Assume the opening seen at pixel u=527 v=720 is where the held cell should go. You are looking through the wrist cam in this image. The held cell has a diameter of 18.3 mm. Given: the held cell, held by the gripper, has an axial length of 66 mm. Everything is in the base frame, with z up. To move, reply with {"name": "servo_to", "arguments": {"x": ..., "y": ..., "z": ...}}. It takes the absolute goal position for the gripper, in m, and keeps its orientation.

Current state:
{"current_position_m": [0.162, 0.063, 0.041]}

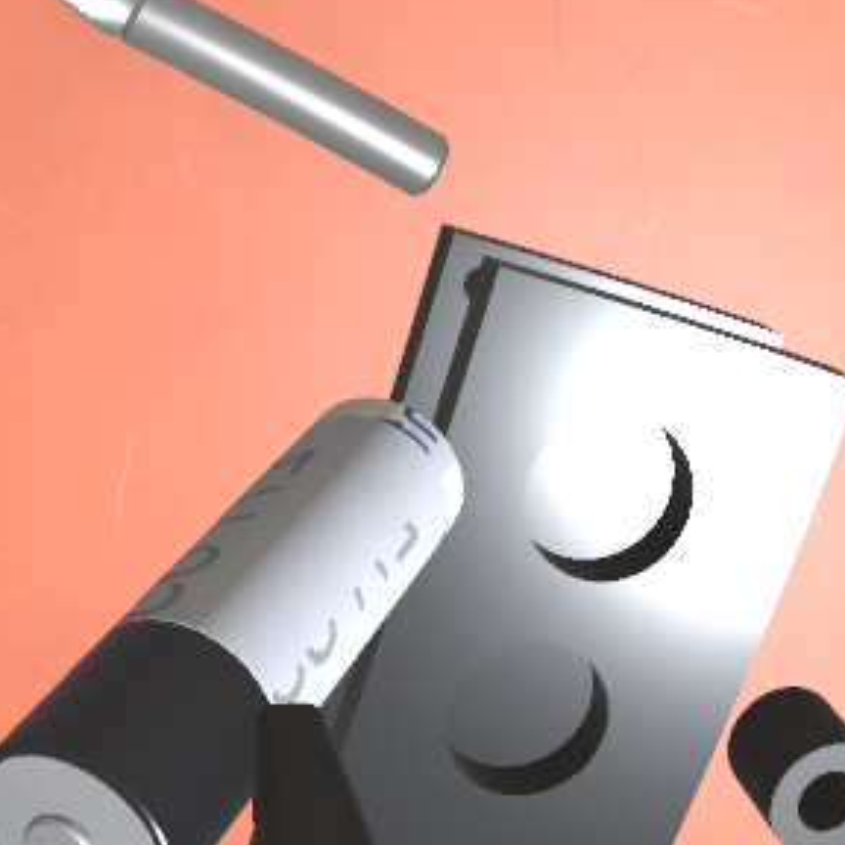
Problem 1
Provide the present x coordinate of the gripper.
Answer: 0.162
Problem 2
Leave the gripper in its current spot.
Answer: {"name": "servo_to", "arguments": {"x": 0.162, "y": 0.063, "z": 0.041}}
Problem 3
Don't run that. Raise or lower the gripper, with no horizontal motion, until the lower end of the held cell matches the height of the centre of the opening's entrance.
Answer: {"name": "servo_to", "arguments": {"x": 0.162, "y": 0.063, "z": 0.034}}
